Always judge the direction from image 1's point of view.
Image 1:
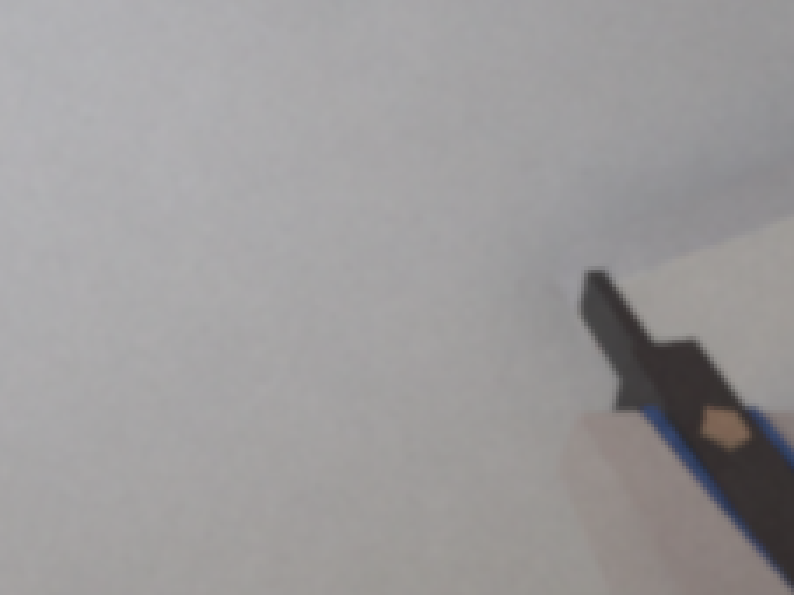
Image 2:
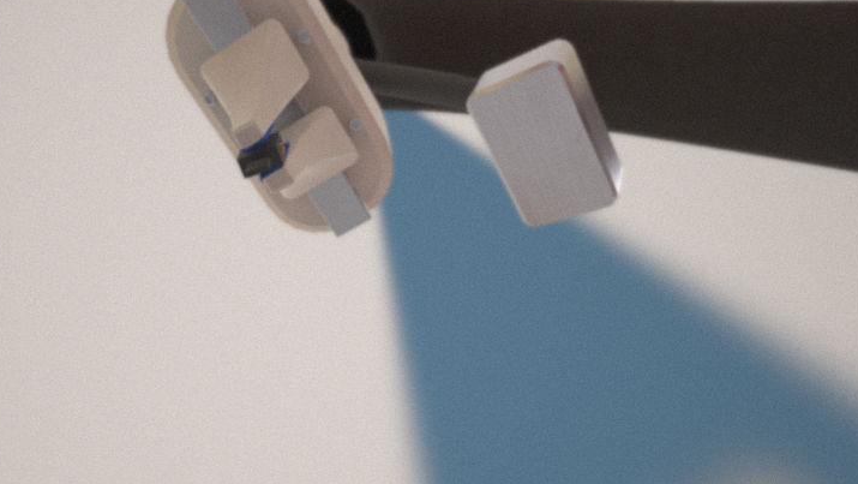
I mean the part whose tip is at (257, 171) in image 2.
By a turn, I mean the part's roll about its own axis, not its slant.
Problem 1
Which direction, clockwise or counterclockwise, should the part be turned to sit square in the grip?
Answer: Clockwise
